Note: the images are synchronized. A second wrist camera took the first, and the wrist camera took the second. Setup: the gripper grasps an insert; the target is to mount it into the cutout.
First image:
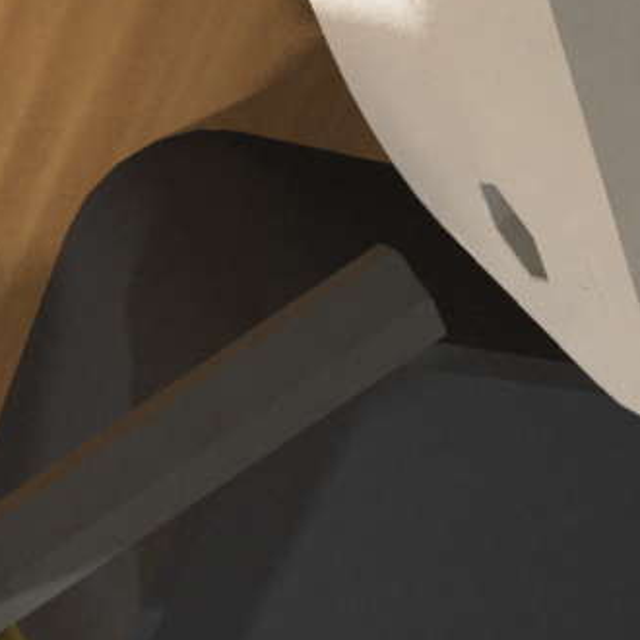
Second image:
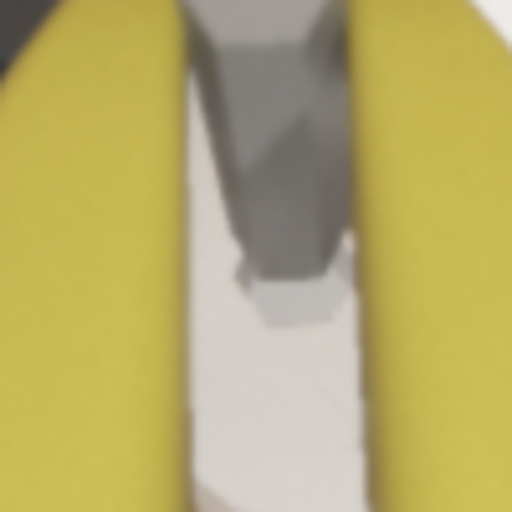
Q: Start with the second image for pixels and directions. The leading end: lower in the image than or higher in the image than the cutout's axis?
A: Higher

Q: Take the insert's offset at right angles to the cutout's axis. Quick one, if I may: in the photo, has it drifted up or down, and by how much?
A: Up, 0.9 mm

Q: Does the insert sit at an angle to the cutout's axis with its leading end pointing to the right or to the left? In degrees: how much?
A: 1.1° right

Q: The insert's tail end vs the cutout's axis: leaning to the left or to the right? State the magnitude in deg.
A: 1.1° left

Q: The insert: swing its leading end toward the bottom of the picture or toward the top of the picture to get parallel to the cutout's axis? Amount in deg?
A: 1.2° down

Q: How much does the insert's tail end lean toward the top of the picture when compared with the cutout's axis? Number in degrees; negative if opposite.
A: -1.2

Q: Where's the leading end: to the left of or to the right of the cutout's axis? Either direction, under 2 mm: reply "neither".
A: neither

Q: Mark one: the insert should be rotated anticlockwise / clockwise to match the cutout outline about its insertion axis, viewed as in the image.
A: anticlockwise

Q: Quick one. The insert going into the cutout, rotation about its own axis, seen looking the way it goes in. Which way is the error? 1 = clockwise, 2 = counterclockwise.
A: 1

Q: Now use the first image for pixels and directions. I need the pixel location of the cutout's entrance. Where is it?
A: (512, 232)

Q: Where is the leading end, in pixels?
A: (414, 287)

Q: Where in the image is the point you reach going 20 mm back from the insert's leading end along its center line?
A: (186, 440)

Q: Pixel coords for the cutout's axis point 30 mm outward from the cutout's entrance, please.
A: (158, 456)

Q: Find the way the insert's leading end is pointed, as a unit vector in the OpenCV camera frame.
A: [0.83, -0.56, -0.10]

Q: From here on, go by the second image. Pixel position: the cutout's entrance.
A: (296, 269)

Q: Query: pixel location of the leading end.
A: (290, 229)

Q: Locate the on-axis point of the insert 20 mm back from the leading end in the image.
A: (280, 153)

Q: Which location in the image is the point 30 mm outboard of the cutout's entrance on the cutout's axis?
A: (292, 150)

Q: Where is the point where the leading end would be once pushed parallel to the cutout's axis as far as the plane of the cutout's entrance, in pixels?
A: (291, 256)

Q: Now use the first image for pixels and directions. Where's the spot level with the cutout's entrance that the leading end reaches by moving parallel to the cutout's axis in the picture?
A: (506, 229)
